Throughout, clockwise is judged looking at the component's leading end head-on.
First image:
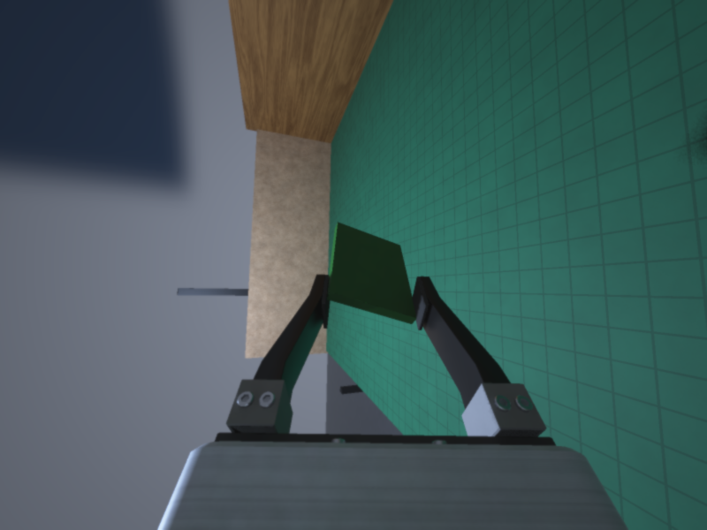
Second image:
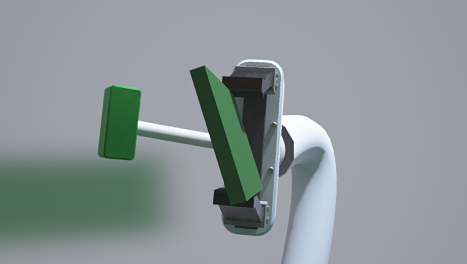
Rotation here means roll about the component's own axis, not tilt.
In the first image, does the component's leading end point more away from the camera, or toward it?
Away
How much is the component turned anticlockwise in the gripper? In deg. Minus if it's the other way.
22
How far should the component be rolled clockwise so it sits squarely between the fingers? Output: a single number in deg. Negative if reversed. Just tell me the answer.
22
